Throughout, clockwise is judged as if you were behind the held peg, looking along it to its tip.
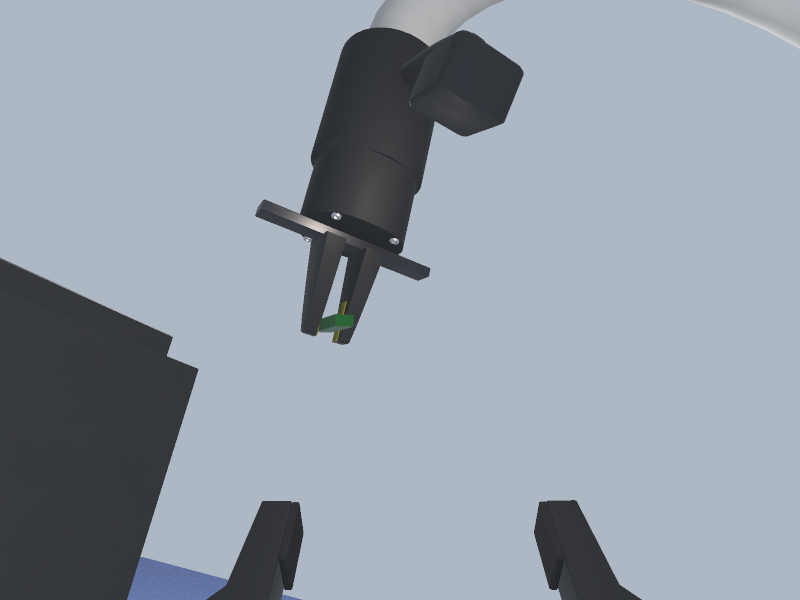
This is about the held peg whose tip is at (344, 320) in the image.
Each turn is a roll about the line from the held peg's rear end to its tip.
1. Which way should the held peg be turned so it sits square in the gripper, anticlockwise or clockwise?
Anticlockwise
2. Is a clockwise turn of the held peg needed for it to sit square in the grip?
No
